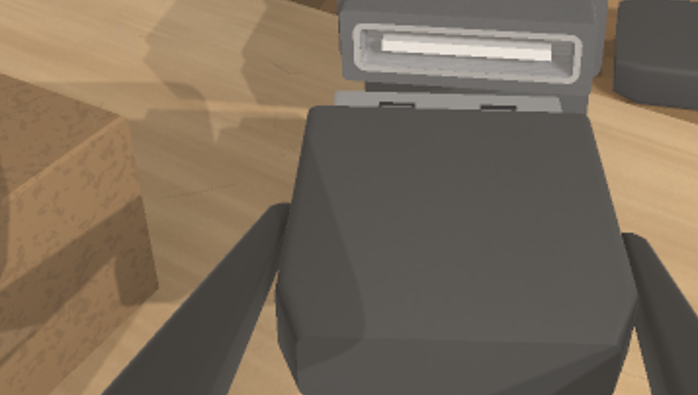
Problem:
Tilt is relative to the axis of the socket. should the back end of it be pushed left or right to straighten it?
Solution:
left
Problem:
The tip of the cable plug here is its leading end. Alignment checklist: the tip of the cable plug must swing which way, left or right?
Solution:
right
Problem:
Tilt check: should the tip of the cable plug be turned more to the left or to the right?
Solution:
right
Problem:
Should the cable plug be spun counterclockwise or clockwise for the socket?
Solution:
Counterclockwise
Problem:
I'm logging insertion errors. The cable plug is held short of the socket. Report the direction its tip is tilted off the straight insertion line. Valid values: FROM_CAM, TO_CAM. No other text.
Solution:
TO_CAM
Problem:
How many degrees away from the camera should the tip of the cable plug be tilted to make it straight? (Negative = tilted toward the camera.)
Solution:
2°
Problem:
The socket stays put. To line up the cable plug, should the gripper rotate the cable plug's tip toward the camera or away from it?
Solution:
Rotate the tip 2° away from the camera.
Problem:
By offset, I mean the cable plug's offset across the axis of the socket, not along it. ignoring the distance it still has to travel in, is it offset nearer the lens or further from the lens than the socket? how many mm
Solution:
further from the lens, 4.4 mm
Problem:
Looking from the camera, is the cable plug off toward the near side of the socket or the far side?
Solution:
Far side
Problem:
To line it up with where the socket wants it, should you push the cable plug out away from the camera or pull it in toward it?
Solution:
Pull in
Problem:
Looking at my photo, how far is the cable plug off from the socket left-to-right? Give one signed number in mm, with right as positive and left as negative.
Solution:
-1.5 mm
